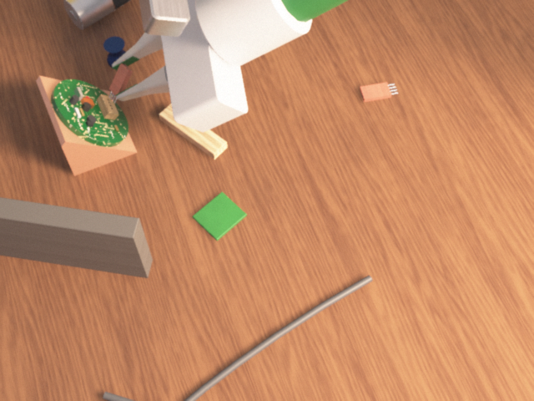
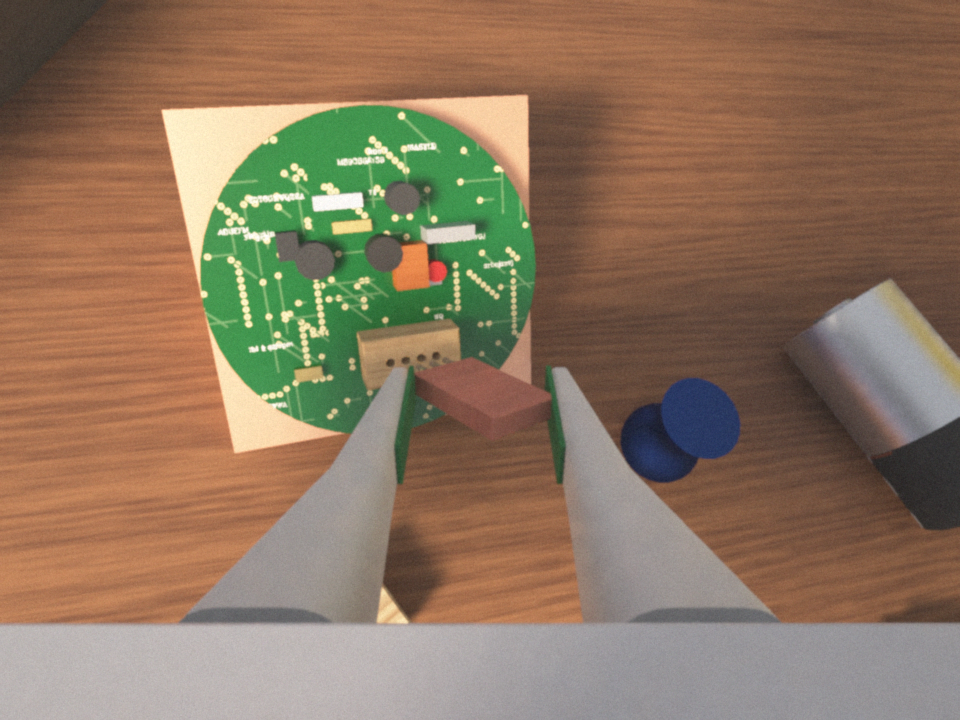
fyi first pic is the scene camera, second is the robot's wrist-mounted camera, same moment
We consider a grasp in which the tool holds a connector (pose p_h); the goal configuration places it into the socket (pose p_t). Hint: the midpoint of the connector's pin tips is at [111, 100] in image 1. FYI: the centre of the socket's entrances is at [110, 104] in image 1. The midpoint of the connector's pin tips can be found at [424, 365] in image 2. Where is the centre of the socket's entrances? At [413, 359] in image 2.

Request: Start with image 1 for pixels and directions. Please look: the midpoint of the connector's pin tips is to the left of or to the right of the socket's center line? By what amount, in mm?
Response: Left, 1 mm
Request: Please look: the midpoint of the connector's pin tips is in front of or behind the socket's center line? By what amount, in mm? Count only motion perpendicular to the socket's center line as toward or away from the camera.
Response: Behind, 1 mm
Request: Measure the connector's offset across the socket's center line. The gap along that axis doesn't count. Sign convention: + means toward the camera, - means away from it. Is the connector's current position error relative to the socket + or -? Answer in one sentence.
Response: The error is -.
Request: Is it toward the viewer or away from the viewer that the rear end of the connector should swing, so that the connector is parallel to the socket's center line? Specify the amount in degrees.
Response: Toward, 14 degrees
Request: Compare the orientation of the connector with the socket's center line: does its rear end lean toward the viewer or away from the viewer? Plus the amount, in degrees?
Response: Away, 14 degrees
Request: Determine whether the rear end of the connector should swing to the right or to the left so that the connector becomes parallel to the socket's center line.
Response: Right
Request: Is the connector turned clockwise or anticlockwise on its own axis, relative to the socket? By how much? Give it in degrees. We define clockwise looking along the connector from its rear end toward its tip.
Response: Clockwise, 2 degrees
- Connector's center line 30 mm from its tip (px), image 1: [125, 70]
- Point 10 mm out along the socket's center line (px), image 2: [424, 376]
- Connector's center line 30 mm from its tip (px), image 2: [512, 411]
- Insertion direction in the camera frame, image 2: [-0.31, -0.34, 0.89]
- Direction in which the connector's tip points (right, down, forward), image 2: [-0.60, -0.28, 0.75]
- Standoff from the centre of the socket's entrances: 3 mm
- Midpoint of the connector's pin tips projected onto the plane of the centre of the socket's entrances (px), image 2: [421, 359]
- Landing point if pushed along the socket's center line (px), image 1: [109, 102]
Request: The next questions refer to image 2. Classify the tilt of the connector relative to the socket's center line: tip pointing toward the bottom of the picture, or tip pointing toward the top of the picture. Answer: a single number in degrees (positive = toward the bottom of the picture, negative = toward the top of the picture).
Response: 1
